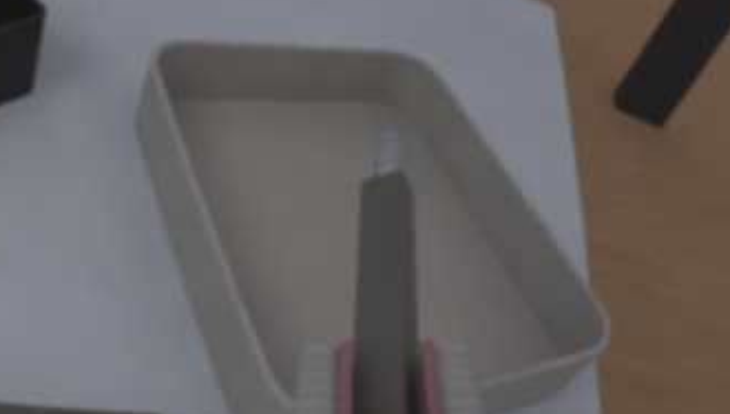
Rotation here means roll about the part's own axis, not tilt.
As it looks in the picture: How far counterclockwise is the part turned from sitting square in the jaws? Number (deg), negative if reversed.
23
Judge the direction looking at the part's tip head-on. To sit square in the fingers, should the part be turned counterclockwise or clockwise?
counterclockwise
